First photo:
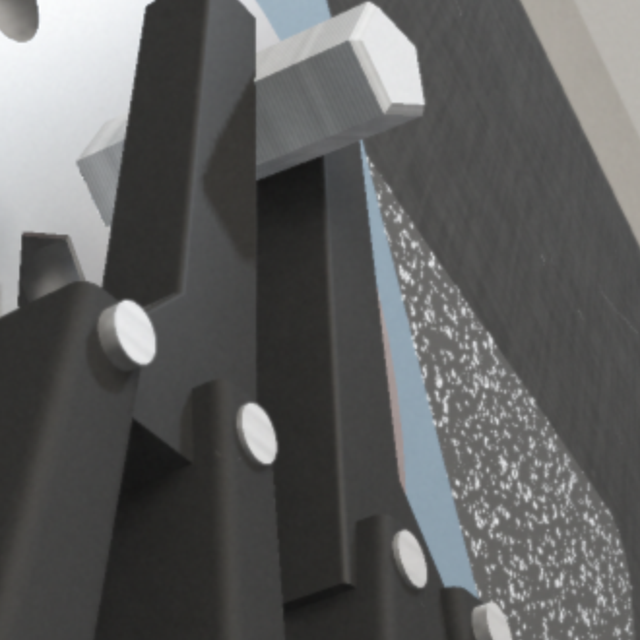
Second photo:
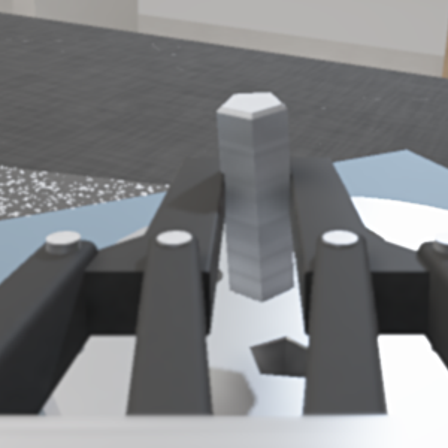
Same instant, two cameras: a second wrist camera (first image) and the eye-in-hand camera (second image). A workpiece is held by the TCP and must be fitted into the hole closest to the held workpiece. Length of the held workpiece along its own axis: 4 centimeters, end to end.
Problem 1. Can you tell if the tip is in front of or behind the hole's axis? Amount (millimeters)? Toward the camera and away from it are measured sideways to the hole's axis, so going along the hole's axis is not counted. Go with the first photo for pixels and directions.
2.3 mm behind
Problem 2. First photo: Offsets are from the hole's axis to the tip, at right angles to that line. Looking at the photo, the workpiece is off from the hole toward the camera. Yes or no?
No
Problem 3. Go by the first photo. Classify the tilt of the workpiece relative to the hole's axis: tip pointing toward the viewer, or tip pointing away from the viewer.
away
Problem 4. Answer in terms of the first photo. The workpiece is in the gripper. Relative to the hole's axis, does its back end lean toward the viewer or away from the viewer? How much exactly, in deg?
7 deg toward
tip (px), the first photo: (112, 180)
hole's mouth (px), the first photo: (54, 285)
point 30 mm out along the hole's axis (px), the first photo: (269, 214)
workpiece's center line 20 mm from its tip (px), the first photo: (243, 124)
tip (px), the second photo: (262, 287)
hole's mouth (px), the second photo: (285, 357)
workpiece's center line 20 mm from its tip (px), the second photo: (257, 199)
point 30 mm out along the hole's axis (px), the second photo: (295, 218)
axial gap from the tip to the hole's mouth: 10.7 mm
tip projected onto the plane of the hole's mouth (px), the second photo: (259, 333)
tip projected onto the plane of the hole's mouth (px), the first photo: (41, 206)
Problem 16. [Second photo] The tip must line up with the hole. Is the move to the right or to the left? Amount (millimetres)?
5.6 mm right
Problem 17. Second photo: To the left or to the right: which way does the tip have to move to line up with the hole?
right
